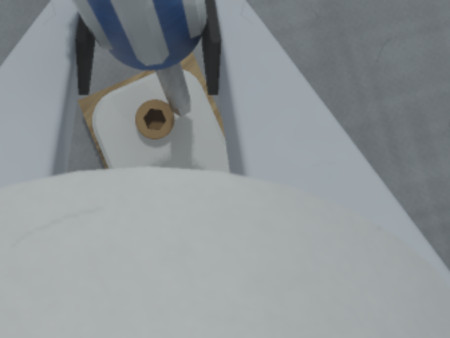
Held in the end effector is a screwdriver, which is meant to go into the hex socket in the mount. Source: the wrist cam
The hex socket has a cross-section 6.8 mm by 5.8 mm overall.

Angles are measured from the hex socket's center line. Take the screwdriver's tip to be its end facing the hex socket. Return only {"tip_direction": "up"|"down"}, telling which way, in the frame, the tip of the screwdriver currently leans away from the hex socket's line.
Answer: {"tip_direction": "down"}

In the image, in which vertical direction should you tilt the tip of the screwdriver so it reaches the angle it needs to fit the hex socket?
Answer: Up

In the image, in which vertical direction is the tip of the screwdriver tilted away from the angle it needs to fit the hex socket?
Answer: Down

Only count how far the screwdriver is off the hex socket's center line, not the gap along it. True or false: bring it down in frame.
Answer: True

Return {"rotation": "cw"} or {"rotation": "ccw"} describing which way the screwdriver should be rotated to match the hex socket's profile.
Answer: {"rotation": "ccw"}

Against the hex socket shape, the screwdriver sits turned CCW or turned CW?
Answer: CW

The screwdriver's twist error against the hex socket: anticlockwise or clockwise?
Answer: The twist error is clockwise.

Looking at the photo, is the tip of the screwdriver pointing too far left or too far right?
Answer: It's pointing too far right.

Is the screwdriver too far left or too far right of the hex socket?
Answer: right

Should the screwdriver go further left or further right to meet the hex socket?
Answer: left

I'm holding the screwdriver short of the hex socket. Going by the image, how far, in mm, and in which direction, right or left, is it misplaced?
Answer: 7.6 mm, right
